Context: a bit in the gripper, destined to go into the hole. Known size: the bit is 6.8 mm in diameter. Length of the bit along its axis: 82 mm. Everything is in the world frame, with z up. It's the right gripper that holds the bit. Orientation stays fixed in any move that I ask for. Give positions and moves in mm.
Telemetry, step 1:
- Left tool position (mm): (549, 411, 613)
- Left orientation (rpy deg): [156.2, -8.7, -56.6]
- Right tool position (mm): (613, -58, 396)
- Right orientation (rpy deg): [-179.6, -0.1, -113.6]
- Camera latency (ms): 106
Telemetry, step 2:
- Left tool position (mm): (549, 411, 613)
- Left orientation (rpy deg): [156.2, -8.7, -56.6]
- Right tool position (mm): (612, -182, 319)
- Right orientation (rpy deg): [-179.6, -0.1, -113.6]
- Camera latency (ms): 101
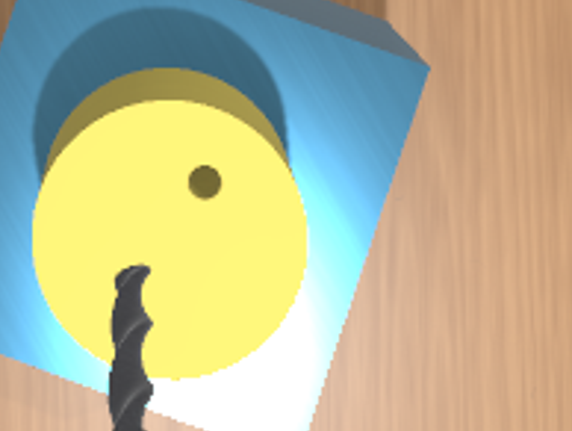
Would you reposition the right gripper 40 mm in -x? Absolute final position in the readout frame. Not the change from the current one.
(572, -182, 319)
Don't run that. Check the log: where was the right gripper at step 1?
(613, -58, 396)
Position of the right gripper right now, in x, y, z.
(612, -182, 319)
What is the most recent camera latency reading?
101 ms
